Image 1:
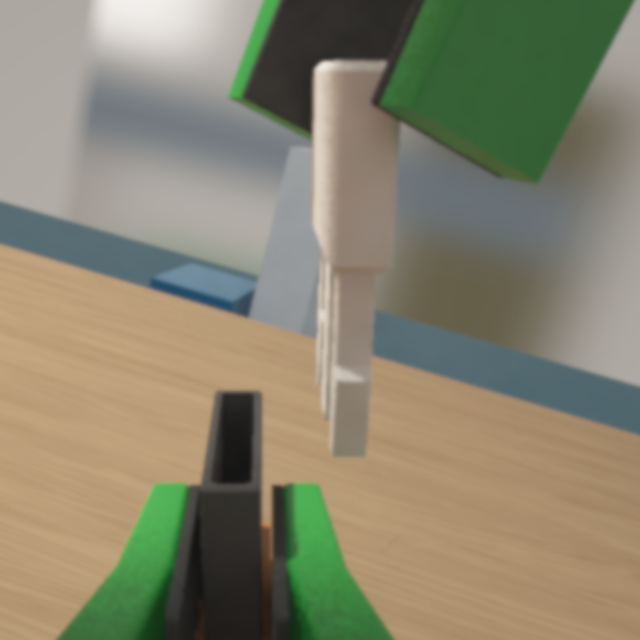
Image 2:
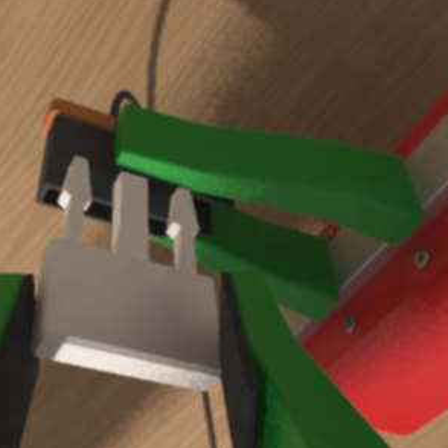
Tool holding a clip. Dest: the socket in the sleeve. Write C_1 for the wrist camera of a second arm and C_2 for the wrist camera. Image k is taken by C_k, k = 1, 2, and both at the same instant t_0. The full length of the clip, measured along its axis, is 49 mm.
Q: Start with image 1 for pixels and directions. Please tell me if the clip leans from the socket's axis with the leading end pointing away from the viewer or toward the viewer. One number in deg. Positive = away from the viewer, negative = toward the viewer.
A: 0
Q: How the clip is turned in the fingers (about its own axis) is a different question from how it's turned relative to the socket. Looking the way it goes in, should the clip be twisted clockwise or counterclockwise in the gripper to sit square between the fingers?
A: It should be twisted counterclockwise in the gripper.
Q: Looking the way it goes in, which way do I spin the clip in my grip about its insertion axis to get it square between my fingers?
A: Counterclockwise
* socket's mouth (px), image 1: (235, 432)
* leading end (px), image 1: (338, 413)
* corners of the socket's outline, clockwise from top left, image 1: (221, 392), (254, 392), (252, 484), (209, 484)
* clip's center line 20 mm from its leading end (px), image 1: (344, 282)
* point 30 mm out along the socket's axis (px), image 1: (232, 233)
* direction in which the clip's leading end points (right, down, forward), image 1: [0.00, 0.93, 0.36]
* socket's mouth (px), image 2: (107, 213)
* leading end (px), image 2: (130, 180)
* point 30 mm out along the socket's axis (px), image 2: (102, 312)
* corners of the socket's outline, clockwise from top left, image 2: (48, 187), (172, 223), (163, 237), (41, 202)
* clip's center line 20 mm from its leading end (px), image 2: (130, 245)
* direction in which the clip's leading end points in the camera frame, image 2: [-0.02, -0.68, 0.74]
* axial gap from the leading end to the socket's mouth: 3 mm
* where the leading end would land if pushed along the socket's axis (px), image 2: (130, 171)
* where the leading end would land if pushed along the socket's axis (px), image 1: (338, 431)
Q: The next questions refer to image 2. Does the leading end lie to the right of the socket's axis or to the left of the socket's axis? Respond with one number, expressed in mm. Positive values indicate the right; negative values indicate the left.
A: 5
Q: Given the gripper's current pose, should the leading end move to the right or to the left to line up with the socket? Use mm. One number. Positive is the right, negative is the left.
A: -5
